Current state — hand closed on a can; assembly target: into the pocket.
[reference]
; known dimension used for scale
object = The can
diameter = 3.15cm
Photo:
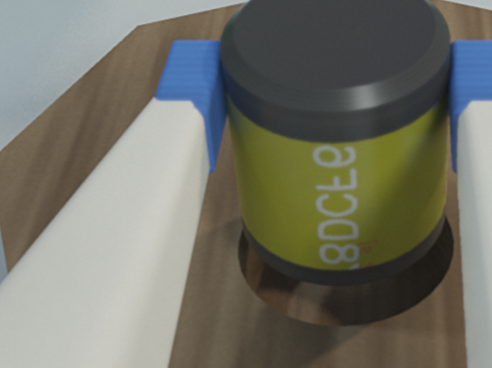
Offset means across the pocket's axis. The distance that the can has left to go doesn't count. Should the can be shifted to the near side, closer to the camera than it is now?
No
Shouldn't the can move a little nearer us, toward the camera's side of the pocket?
No
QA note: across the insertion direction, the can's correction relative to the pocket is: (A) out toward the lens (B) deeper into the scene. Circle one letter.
B
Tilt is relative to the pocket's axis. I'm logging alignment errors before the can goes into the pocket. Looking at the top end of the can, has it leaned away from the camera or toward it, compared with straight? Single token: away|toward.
toward
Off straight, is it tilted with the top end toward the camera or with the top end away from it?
Top toward
